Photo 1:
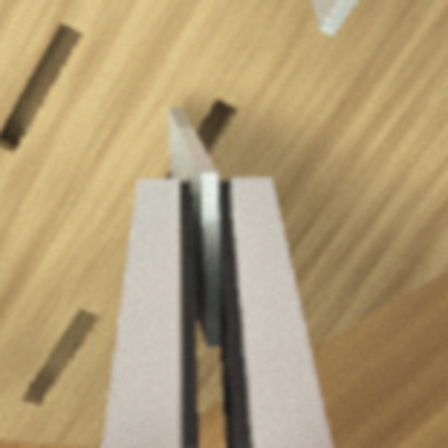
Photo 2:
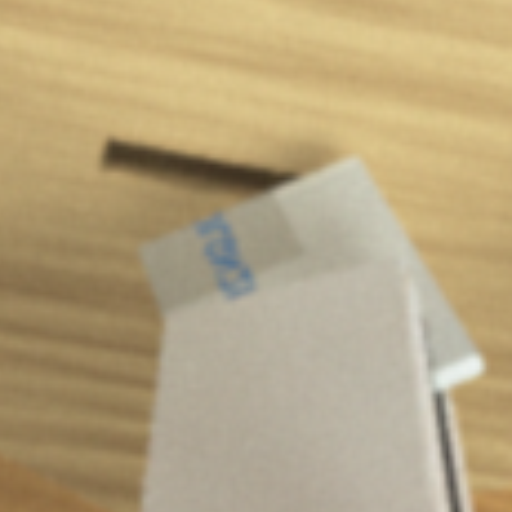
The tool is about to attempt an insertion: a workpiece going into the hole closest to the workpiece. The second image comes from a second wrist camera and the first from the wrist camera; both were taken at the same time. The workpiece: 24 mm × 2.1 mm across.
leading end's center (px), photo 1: (177, 179)
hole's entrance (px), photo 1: (189, 162)
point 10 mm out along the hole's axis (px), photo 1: (190, 196)
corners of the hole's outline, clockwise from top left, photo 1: (217, 99), (238, 109), (163, 221), (143, 212)
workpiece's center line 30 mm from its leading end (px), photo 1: (209, 256)
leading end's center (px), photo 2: (250, 207)
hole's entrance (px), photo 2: (221, 177)
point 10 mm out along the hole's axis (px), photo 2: (218, 227)
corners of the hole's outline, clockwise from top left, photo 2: (107, 139), (342, 185), (333, 215), (100, 170)
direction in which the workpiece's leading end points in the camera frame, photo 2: [-0.28, -0.48, 0.83]
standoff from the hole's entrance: 11.2 mm
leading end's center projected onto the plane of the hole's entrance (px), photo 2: (251, 152)
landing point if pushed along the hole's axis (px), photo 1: (177, 142)

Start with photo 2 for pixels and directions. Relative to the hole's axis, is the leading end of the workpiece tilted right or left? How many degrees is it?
left, 17 degrees

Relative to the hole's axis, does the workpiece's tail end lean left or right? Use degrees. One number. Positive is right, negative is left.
17

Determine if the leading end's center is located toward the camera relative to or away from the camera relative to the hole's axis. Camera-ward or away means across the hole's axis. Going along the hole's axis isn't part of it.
toward

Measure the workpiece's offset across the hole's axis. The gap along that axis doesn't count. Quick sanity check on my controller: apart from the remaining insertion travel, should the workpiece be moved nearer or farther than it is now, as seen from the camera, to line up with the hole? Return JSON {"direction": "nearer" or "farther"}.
{"direction": "farther"}

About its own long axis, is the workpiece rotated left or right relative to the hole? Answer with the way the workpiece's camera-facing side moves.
left

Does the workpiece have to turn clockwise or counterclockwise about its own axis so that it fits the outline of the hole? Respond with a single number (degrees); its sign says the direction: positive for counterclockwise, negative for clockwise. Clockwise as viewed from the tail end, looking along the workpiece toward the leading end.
-30

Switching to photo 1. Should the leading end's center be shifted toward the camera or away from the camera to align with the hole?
away

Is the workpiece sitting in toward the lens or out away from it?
in
